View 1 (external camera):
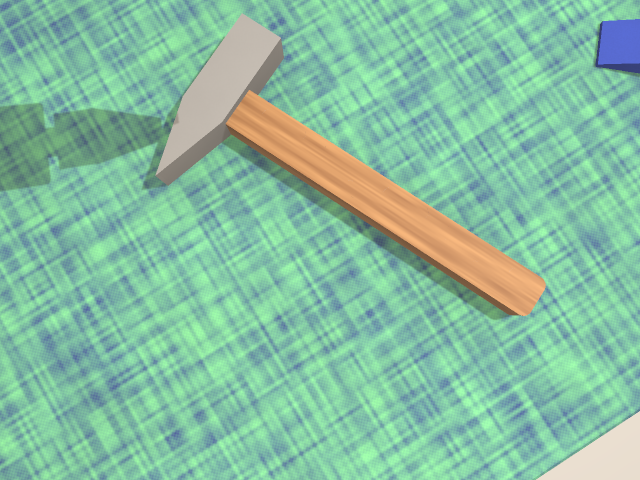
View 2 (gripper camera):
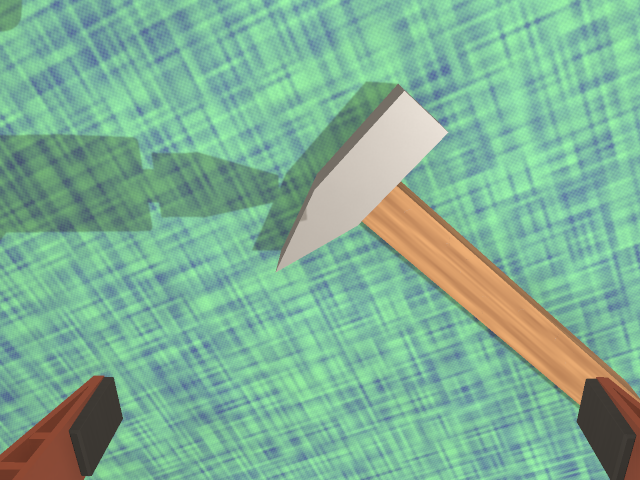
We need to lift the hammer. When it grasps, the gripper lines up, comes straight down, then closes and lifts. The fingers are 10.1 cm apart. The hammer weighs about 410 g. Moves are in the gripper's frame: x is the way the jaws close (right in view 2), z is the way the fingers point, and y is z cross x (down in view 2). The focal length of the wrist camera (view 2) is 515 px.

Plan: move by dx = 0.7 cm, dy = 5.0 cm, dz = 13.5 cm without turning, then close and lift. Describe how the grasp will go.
A finger hits the hammer on the way in.

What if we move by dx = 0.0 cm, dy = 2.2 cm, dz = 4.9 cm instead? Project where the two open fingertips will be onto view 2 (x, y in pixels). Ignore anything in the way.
[190, 350] and [503, 350]

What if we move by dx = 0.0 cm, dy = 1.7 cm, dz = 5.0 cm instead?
[189, 335] and [503, 335]

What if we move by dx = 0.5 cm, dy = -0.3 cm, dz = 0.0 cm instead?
[137, 388] and [603, 390]
